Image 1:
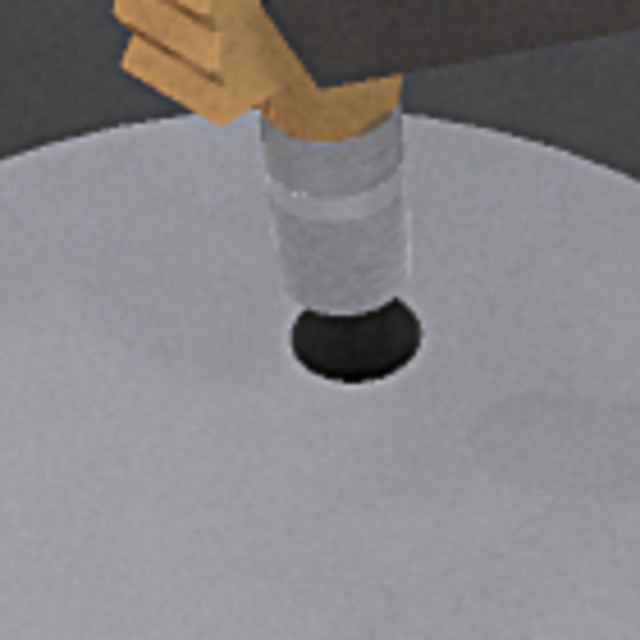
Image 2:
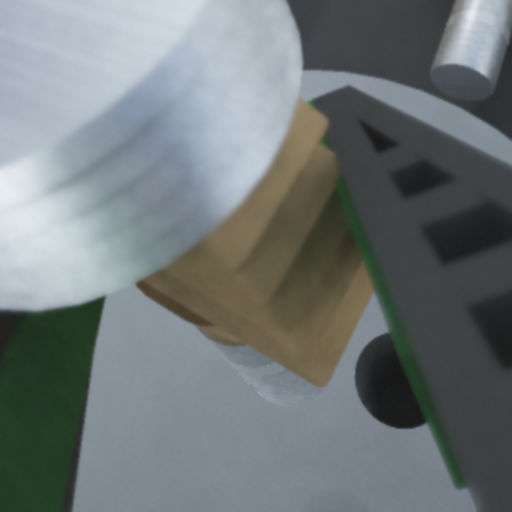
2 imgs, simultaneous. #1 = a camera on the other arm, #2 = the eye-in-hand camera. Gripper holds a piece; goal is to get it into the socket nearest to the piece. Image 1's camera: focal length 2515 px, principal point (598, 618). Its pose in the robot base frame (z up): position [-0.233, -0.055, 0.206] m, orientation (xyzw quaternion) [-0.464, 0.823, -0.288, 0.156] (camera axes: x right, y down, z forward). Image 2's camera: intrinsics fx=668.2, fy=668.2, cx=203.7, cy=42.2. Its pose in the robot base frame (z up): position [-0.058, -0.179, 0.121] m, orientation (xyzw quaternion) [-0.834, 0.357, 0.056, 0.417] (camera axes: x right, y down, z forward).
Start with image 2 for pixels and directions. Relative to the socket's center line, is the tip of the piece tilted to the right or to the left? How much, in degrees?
left, 2°
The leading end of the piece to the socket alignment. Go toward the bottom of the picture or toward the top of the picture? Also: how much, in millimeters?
up, 2.1 mm
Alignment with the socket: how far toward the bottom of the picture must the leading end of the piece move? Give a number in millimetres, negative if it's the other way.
-2.1
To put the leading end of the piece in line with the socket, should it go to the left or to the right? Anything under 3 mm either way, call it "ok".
right
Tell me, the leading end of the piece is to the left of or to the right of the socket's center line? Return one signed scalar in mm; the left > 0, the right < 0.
11.9
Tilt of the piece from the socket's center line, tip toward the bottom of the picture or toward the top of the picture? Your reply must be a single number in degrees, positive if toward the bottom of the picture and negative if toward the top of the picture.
0
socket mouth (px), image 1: (356, 335)
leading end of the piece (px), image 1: (345, 271)
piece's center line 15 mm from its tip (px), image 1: (334, 158)
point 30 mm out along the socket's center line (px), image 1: (337, 132)
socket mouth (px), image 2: (400, 377)
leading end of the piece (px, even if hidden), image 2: (290, 355)
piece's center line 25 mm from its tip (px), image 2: (233, 279)
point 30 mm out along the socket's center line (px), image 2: (355, 303)
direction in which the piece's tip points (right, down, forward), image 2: [0.36, 0.67, 0.65]
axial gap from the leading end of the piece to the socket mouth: 21.6 mm
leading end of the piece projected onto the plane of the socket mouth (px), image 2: (330, 401)
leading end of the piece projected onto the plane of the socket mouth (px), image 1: (358, 413)
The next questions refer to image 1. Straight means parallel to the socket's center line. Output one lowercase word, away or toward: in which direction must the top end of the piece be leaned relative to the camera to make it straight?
toward
